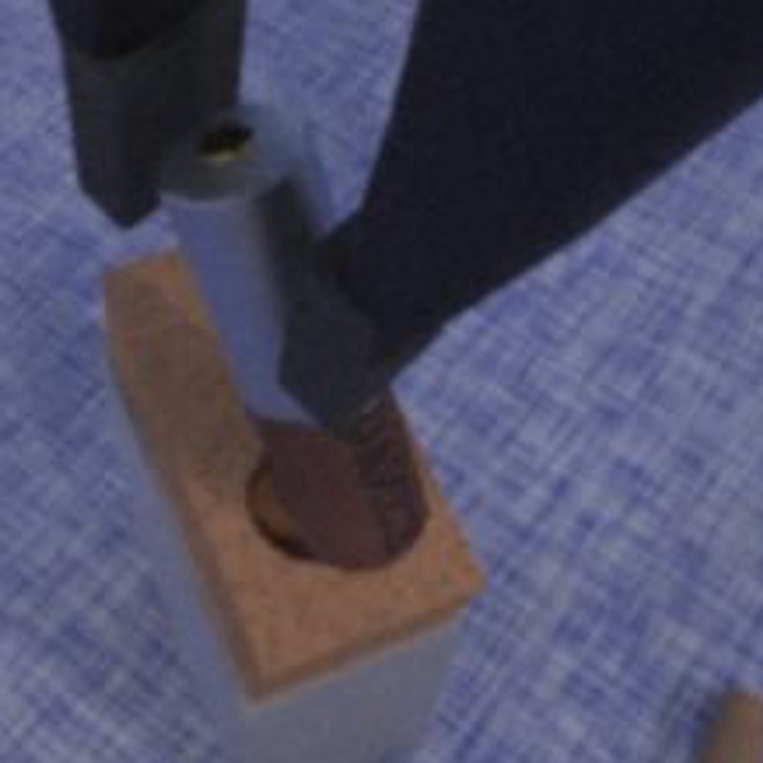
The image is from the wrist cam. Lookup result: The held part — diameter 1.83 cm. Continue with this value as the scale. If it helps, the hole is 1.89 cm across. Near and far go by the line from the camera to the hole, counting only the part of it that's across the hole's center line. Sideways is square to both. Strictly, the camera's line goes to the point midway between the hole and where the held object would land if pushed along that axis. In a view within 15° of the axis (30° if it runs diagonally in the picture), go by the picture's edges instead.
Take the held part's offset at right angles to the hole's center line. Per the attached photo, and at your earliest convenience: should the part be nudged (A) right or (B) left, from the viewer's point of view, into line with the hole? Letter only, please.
B

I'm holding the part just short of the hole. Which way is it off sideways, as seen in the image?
Right.

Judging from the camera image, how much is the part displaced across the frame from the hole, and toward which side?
7.7 mm toward the right

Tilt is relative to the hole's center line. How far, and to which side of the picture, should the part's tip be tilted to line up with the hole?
28° to the left

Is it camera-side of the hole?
Yes.

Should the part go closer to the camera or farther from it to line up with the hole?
Farther

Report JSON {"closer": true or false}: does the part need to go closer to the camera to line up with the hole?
{"closer": false}

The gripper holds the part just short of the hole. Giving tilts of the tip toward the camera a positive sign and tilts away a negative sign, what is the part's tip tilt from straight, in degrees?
+14°

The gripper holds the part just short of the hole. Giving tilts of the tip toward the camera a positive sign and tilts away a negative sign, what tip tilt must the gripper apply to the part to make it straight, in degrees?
-14°

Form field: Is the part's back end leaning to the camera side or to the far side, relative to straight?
The back end leans 14° to the far side.
